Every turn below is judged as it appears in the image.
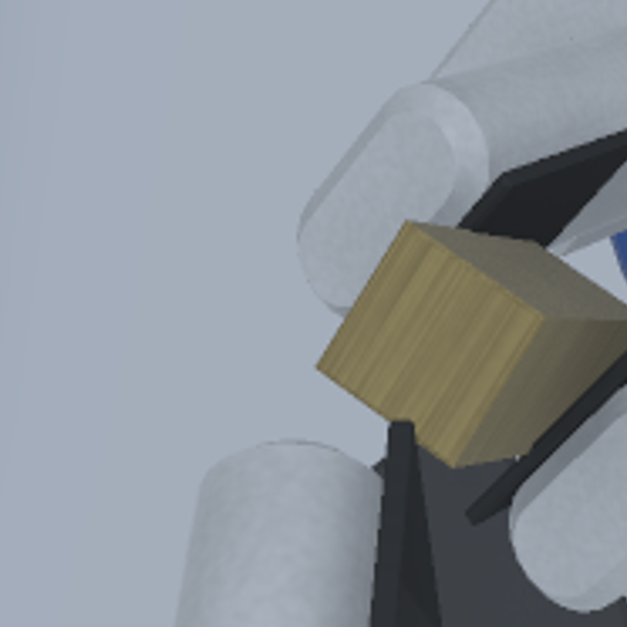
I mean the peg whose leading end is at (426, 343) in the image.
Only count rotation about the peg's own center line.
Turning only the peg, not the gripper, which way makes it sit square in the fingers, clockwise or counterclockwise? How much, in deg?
17° clockwise
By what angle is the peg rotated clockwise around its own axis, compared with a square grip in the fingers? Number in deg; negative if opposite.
-17
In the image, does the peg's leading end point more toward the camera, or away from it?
Toward
